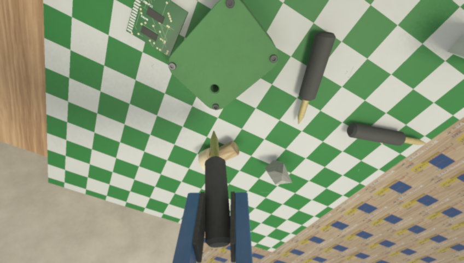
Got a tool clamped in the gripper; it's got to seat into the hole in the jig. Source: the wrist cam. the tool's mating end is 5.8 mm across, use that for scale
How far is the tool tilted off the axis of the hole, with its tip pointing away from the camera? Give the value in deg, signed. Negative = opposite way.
-11
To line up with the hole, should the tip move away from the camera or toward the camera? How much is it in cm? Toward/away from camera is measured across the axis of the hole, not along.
Toward, 2.7 cm
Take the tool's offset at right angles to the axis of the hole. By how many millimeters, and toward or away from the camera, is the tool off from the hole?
27 mm away from the camera.
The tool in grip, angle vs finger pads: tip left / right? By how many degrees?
Left, 5°
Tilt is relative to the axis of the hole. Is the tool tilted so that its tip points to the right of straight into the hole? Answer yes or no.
no
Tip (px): (213, 130)
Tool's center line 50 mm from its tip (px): (216, 192)
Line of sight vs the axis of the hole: 25°
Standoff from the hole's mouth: 1.5 cm
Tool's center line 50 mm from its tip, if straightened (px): (203, 181)
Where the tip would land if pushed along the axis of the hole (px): (215, 120)
